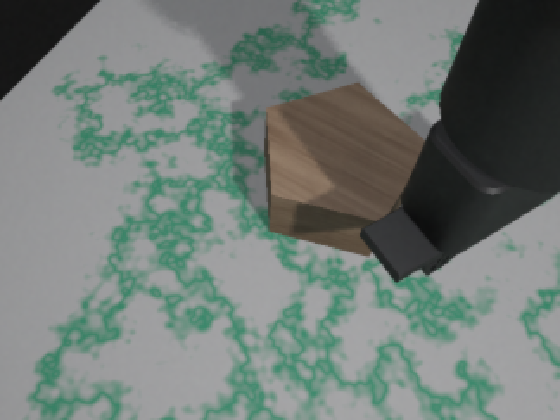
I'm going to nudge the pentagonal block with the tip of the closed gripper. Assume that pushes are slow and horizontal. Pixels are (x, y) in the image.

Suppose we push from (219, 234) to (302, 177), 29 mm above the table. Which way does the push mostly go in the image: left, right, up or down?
right

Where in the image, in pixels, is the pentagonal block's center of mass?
(336, 168)

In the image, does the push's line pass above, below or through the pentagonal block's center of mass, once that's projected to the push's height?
Through it

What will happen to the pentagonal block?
It slides along with almost no turn.
